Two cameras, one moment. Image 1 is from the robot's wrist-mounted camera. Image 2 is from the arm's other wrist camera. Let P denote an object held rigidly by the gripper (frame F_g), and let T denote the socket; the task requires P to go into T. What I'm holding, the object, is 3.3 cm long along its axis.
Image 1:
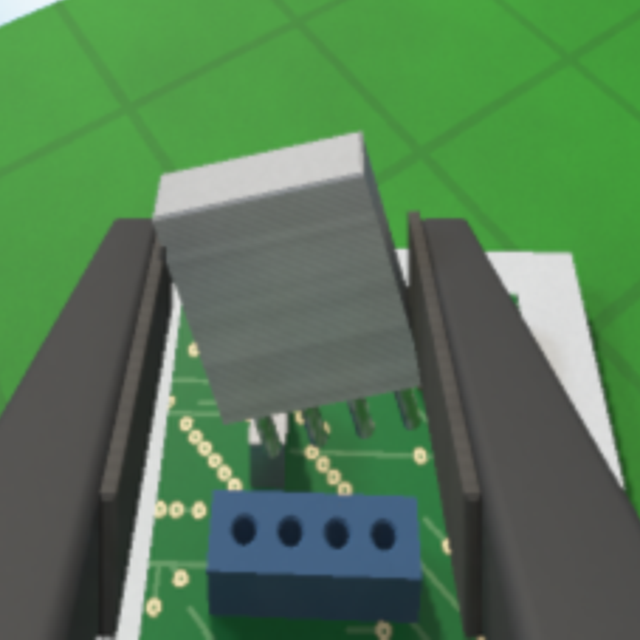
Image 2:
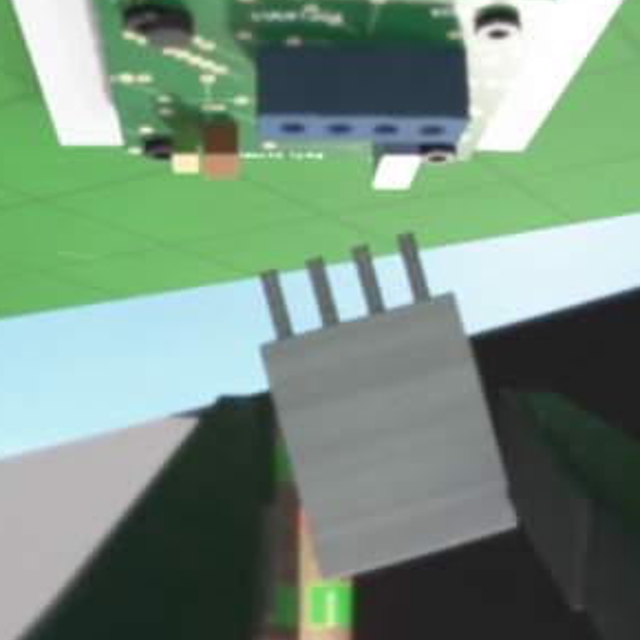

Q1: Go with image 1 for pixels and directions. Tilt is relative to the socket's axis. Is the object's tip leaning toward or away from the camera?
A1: It's leaning toward the camera.

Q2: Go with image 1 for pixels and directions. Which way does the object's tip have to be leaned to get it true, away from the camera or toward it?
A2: Away

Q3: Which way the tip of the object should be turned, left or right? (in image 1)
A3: It should be turned to the left.

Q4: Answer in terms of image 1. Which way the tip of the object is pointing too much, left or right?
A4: It points too much to the right.

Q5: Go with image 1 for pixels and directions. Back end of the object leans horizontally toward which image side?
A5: Left

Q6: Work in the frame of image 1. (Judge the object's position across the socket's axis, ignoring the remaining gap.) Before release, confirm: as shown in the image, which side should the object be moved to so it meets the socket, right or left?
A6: Left

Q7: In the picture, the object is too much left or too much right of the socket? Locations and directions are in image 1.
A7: Too much right

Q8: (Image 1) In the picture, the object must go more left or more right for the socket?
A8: More left

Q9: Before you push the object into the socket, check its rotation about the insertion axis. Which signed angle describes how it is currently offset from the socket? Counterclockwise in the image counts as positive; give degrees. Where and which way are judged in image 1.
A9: +2°

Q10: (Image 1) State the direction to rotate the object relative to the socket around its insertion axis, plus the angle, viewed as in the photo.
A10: clockwise, 2°

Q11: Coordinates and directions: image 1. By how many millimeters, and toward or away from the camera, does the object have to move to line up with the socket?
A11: 2.4 mm toward the camera.
